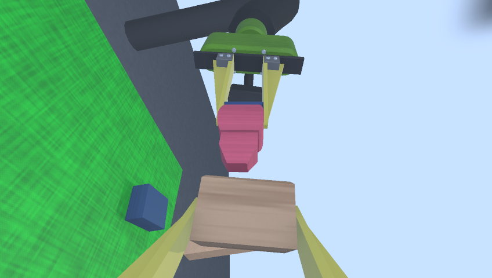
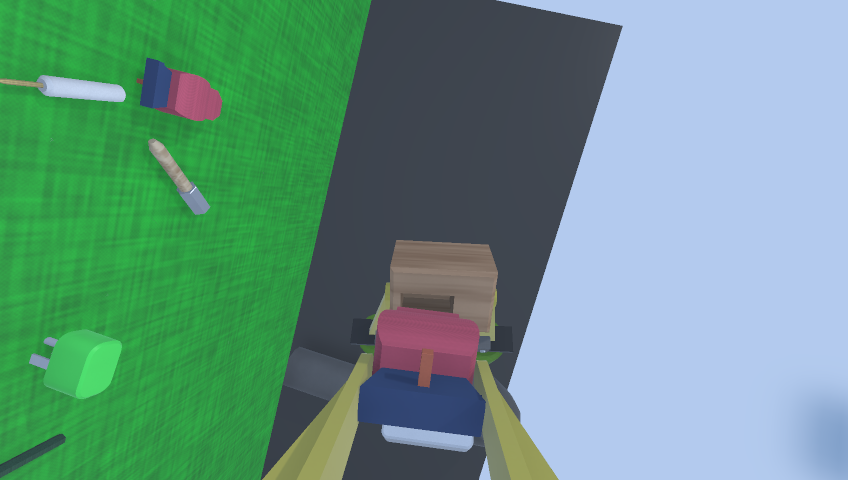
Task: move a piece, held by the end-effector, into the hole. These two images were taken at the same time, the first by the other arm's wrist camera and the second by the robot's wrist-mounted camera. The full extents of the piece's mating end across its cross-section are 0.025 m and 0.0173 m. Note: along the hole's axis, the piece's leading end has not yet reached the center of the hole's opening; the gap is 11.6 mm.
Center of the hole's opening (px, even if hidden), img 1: (235, 183)
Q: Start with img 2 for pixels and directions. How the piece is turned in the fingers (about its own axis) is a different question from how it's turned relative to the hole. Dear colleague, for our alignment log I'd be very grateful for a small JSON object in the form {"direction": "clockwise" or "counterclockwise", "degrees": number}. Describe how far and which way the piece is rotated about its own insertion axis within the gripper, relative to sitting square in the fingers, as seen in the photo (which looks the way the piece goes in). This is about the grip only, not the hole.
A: {"direction": "clockwise", "degrees": 4}
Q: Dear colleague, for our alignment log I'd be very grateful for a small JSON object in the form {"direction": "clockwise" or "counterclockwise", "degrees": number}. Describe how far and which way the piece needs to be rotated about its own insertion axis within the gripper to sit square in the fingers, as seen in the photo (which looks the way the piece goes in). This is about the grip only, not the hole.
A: {"direction": "counterclockwise", "degrees": 4}
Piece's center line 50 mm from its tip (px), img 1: (242, 118)
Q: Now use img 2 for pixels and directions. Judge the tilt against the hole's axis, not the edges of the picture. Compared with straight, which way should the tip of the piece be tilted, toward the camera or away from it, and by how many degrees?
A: Toward the camera, 15°
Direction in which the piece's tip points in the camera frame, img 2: [0.03, -0.14, 0.99]
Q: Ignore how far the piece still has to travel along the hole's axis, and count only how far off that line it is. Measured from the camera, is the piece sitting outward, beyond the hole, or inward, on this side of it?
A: Inward
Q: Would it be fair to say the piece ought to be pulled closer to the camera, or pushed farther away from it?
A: pushed
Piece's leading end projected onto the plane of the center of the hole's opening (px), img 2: (426, 304)
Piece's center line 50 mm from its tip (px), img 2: (422, 378)
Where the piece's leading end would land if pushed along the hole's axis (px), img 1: (235, 185)
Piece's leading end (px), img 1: (237, 167)
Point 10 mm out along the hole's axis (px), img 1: (237, 168)
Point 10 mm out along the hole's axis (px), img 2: (426, 323)
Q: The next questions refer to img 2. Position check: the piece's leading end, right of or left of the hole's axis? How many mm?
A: Left, 0.1 mm
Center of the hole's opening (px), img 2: (426, 310)
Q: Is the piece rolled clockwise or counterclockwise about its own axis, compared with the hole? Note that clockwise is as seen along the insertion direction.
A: Clockwise
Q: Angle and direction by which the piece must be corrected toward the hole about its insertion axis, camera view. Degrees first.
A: 4° counterclockwise
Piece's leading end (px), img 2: (426, 319)
